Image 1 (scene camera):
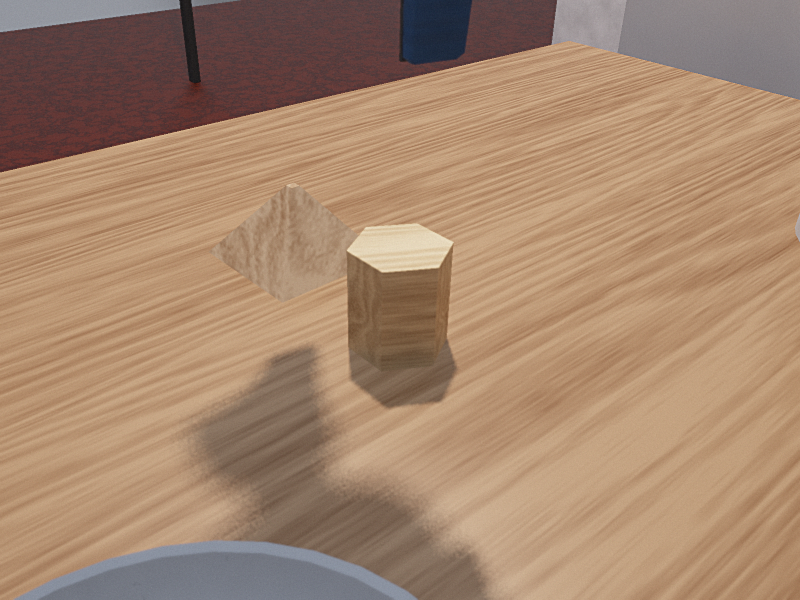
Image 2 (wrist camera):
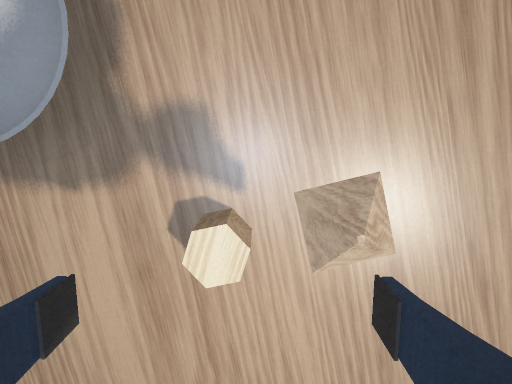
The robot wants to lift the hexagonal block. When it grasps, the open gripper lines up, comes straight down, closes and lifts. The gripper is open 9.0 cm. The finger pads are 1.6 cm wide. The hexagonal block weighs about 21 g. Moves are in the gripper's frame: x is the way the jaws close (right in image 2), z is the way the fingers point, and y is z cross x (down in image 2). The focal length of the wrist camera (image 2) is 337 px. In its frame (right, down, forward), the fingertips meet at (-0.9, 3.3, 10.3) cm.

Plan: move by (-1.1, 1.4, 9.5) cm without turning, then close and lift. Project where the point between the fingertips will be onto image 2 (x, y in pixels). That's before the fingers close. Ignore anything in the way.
(222, 244)

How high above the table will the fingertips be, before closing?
1.7 cm

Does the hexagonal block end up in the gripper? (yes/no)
yes

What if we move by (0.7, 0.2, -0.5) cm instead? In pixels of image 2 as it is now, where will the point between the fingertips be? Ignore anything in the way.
(246, 313)

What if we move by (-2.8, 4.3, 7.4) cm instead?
(187, 308)
